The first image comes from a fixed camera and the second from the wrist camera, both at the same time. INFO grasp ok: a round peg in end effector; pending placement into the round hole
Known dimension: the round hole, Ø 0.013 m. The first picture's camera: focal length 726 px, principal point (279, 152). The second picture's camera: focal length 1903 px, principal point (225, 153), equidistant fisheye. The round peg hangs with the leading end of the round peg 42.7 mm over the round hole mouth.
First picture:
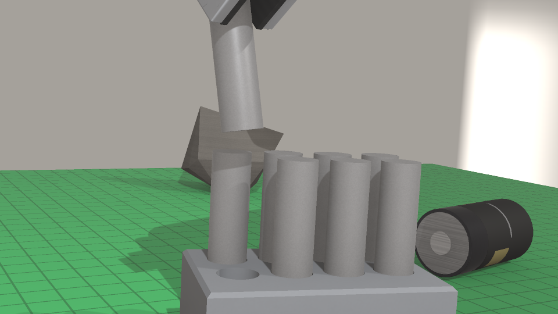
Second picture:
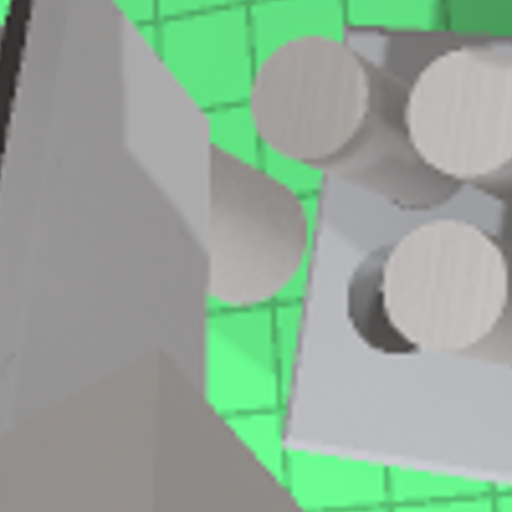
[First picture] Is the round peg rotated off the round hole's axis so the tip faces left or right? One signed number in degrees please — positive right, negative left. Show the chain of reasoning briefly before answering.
Tip at (242, 130)
30 mm back along its center line: (231, 28)
If it were straight, that would be at (247, 27)
The difference has a component of 16.1 px left
At about 3.44 px/mm, that's 16.1 / 3.44 = 4.7 mm
Its tail end leans asin(4.7 / 30) = 9° that way, so its tip points right
Final answer: 9
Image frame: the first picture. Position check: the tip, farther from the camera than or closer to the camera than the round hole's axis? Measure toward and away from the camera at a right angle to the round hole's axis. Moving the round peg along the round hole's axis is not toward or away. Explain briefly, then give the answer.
The first picture: tip at (242, 130), round hole at (237, 273)
The second picture: tip at (249, 240), round hole at (399, 297)
Let g be the gap along the axis, d the offset away from the first picture's camera, and s the offset to the right in the first picture
s ≈ -0.7 mm
In the first picture it looks 41.5 mm out along the axis: 0.96 g + 0.27 d = 41.5
In the second picture it looks -1.4 mm across the axis (down is positive): -1.0 d + 0.08 s = -1.4
Solving: g = 42.9 mm, d = 1.3 mm
Final answer: farther
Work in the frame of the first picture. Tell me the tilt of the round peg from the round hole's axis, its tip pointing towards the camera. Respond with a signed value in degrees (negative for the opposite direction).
5
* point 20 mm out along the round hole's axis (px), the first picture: (241, 207)
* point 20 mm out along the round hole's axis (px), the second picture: (337, 280)
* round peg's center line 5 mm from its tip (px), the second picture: (222, 227)
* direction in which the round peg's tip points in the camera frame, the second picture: [0.51, 0.29, 0.81]
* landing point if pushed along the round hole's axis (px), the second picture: (398, 285)
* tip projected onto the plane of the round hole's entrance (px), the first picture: (235, 272)
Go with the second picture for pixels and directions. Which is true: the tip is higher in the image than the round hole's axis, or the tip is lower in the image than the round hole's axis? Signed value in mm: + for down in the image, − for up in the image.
-1.4
